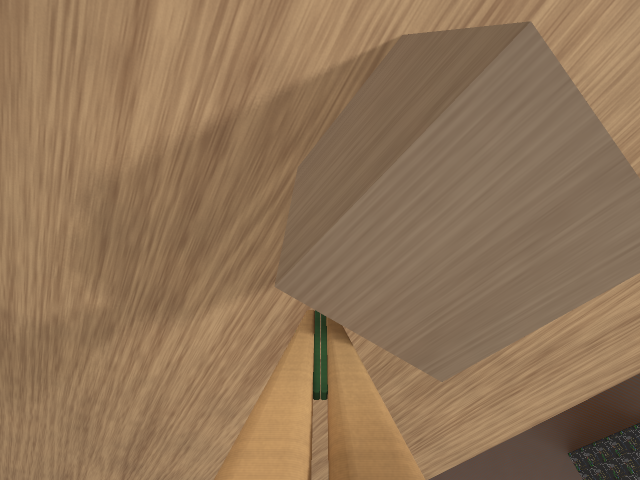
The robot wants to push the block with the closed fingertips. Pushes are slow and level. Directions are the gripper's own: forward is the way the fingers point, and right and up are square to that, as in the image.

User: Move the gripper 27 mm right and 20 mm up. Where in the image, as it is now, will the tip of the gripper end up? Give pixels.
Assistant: (398, 274)

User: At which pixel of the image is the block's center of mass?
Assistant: (420, 192)

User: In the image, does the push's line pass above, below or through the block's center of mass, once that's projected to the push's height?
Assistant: Below it

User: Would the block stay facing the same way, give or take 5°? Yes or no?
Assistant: No
